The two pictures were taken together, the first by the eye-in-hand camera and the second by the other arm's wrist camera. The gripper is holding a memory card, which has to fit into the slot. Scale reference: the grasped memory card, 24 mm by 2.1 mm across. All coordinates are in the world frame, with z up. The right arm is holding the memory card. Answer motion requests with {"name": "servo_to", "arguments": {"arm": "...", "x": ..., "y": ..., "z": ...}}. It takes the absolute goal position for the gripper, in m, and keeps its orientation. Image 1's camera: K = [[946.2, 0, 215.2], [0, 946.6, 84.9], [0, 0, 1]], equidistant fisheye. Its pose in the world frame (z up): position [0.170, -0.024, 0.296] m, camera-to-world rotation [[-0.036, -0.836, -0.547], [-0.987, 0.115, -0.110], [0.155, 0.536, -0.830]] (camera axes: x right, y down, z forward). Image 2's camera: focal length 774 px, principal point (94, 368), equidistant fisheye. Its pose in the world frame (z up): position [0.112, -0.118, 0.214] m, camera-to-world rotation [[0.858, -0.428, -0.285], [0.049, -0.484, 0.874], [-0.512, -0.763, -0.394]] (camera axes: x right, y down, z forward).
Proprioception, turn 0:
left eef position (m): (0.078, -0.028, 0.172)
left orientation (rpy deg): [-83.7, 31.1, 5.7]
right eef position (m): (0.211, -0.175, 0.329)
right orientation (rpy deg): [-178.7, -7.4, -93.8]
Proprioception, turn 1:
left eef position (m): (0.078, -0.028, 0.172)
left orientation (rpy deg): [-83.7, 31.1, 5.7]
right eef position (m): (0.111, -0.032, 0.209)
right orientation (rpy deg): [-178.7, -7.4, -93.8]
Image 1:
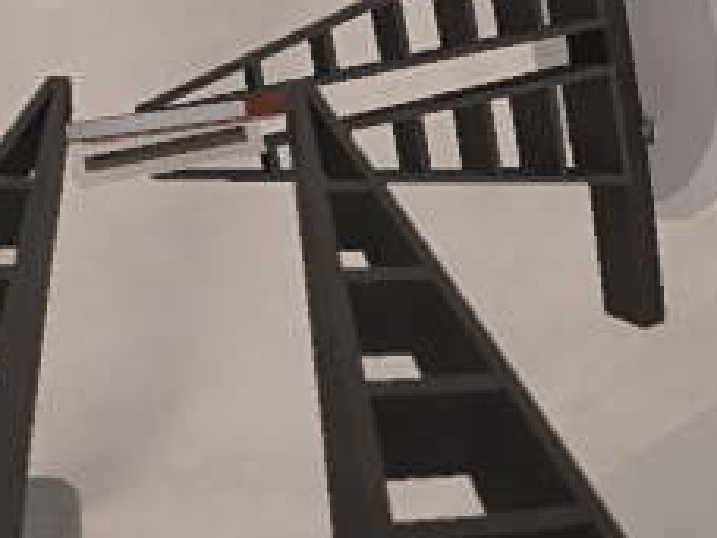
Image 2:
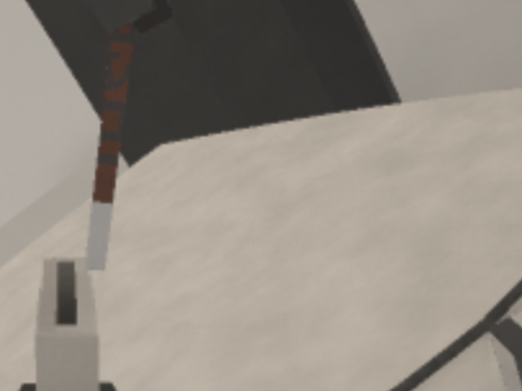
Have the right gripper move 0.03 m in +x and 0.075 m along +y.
{"name": "servo_to", "arguments": {"arm": "right", "x": 0.141, "y": 0.043, "z": 0.209}}
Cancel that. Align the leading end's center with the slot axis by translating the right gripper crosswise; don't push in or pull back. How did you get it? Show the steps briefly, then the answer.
Now at (0.111, -0.032, 0.209)
Move by (-0.003, 0.003, 0.002)
x: 0.111 - 0.003 = 0.108
y: -0.032 + 0.003 = -0.029
z: 0.209 + 0.002 = 0.211
Answer: {"name": "servo_to", "arguments": {"arm": "right", "x": 0.108, "y": -0.029, "z": 0.211}}
